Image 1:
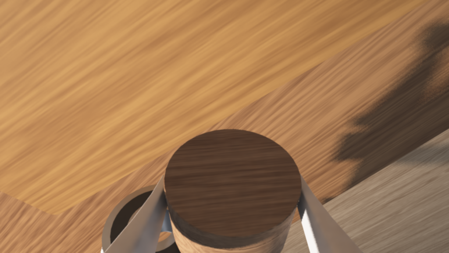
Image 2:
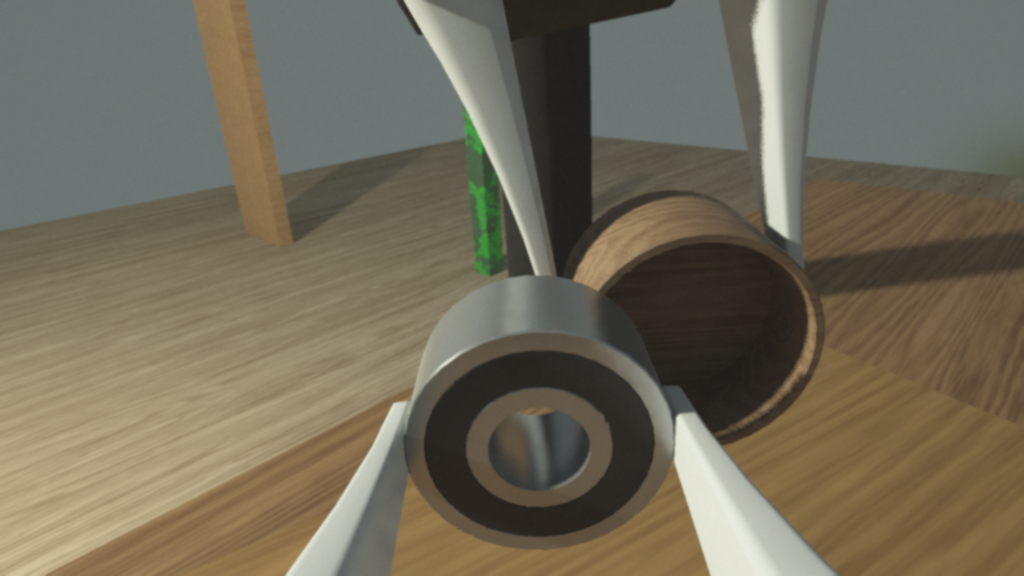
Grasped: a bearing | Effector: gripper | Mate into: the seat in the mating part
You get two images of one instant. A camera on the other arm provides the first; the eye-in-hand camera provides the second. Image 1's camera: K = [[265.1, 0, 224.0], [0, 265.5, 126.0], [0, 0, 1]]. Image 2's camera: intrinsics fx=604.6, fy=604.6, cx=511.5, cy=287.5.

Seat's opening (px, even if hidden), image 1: (230, 218)
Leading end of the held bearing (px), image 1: (155, 224)
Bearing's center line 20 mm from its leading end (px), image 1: (161, 245)
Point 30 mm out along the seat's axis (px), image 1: (228, 249)
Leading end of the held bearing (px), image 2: (534, 379)
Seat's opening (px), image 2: (698, 351)
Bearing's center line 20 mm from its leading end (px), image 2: (538, 442)
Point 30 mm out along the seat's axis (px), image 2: (751, 445)
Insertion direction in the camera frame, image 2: [0.00, -0.40, 0.92]
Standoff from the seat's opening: 2.9 mm
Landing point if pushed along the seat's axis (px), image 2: (534, 371)
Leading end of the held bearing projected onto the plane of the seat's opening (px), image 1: (154, 220)
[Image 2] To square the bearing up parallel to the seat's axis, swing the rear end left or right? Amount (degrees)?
0 deg
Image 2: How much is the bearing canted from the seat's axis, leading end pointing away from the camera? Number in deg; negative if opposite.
0
